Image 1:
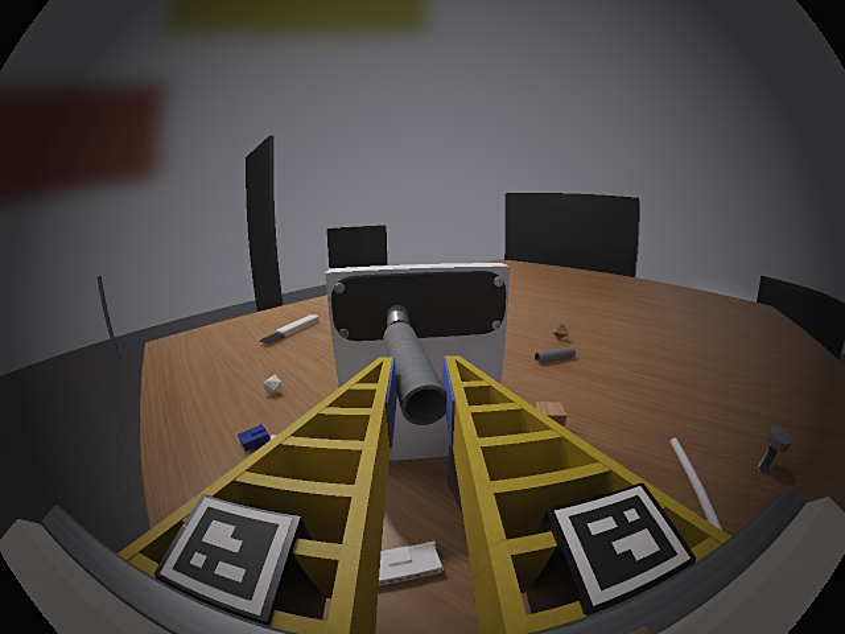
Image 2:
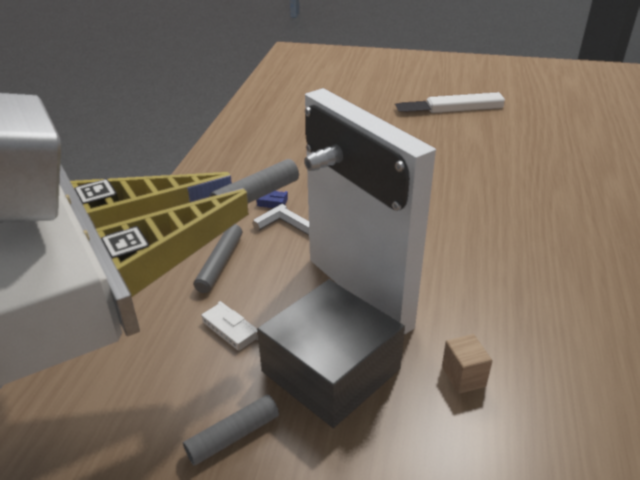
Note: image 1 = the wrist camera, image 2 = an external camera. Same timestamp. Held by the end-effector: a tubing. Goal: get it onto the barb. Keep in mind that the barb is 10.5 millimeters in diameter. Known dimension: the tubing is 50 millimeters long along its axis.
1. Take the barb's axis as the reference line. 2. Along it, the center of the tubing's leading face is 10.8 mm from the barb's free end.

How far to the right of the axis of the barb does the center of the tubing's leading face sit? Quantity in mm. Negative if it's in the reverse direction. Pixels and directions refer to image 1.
-0.1
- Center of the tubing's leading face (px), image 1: [399, 337]
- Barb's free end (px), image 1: [398, 328]
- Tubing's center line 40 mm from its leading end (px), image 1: [418, 387]
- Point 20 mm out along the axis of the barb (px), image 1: [400, 346]
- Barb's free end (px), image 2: [308, 164]
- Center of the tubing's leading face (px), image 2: [292, 169]
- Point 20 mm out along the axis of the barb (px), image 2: [278, 175]
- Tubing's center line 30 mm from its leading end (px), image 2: [248, 189]
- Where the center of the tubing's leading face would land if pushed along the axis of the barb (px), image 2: [307, 164]
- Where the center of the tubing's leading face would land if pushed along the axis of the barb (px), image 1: [398, 328]
